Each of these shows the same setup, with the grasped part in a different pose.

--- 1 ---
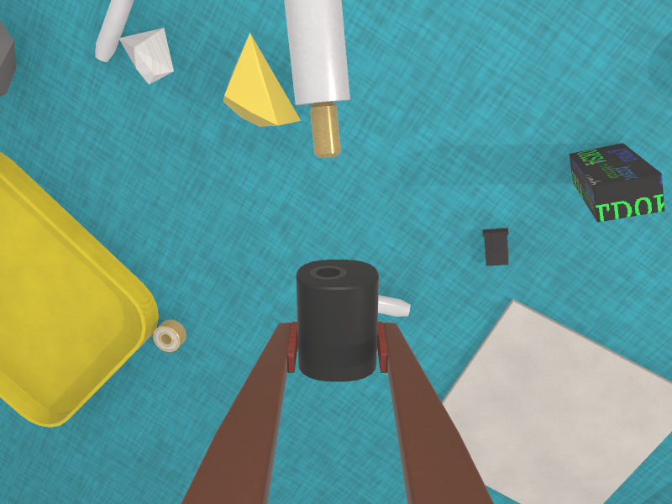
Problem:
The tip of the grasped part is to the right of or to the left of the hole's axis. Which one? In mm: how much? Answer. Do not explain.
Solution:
Right, 0.1 mm
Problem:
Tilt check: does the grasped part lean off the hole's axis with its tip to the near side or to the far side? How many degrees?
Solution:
Near side, 7.2 degrees
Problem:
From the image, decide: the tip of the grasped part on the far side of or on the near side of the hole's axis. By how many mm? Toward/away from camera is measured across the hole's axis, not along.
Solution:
Near side, 4.4 mm
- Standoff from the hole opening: 27.8 mm

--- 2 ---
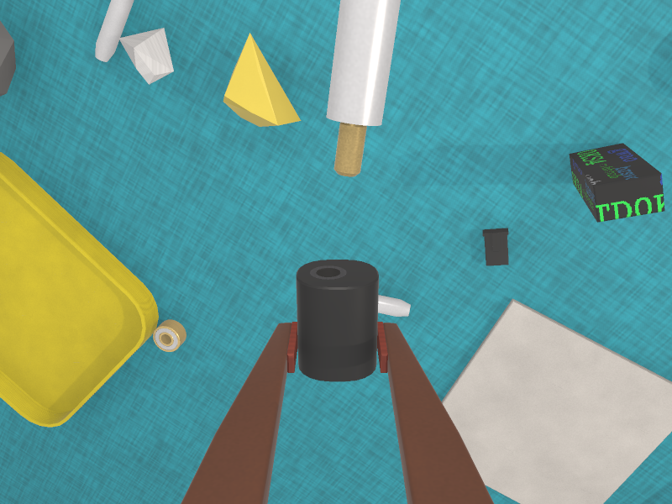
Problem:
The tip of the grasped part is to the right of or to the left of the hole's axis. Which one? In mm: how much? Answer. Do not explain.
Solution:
Right, 4.0 mm
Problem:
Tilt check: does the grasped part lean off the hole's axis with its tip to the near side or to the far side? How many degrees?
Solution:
Near side, 0.3 degrees
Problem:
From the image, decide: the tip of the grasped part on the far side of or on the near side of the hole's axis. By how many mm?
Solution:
Near side, 6.4 mm
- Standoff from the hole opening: 24.5 mm

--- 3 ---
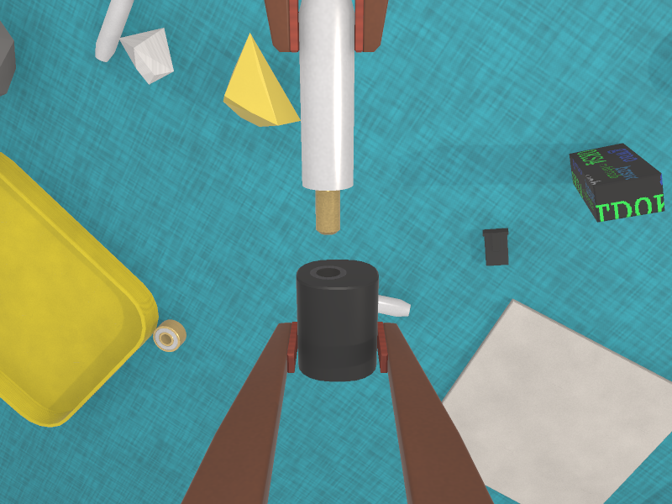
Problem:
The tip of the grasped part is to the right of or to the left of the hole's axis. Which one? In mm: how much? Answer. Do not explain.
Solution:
0.0 mm
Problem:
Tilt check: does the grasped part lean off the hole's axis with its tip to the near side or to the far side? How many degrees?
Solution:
0.0 degrees
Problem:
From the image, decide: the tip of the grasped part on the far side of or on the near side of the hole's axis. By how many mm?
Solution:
0.0 mm
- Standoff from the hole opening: 9.8 mm

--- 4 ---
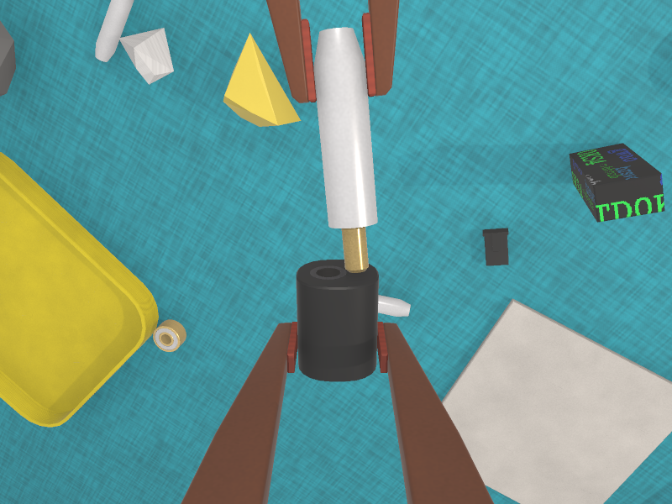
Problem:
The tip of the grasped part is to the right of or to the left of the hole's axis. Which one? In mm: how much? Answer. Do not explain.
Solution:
Right, 6.7 mm
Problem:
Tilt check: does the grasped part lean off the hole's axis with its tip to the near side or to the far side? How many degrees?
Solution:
Near side, 8.2 degrees
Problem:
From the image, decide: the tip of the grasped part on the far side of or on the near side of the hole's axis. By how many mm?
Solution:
0.0 mm
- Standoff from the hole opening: 0.5 mm

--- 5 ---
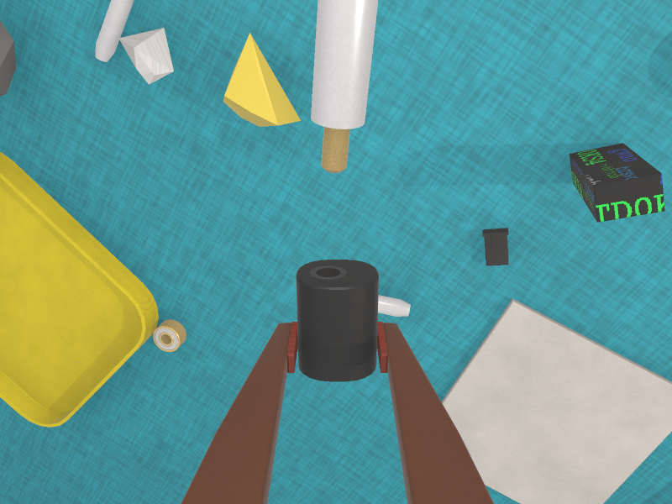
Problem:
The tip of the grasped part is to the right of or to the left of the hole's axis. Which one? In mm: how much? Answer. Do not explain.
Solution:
Right, 1.3 mm
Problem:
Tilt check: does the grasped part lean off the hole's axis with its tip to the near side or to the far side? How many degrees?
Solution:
Far side, 10.8 degrees
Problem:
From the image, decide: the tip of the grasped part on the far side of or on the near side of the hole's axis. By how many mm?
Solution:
Near side, 0.6 mm
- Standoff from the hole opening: 24.3 mm
